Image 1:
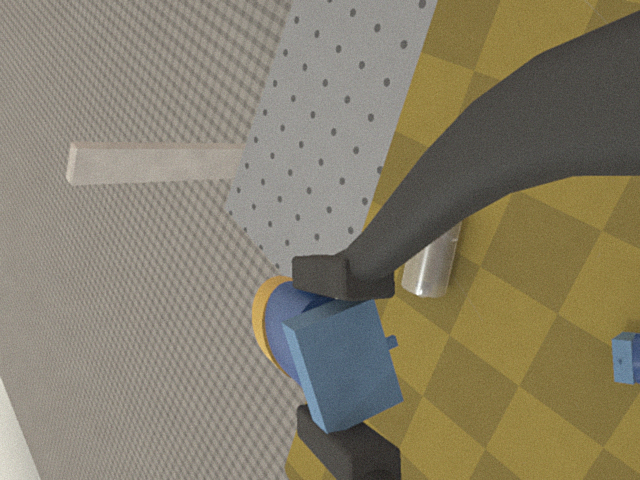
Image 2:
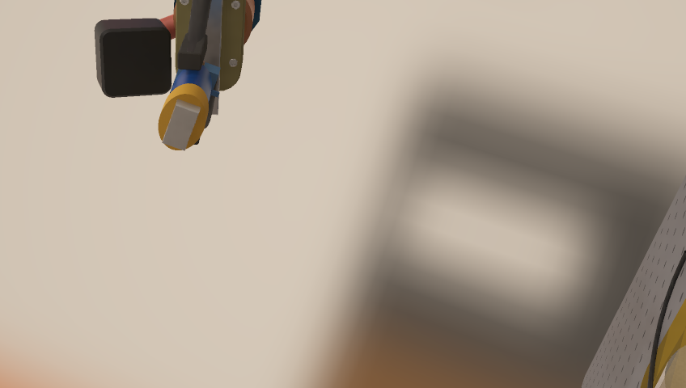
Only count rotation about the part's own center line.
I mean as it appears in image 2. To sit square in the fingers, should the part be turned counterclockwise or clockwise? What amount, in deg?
17.4° counterclockwise

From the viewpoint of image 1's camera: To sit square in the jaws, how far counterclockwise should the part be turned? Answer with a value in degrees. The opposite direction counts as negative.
-17.4

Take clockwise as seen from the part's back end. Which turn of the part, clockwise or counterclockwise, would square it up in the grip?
clockwise
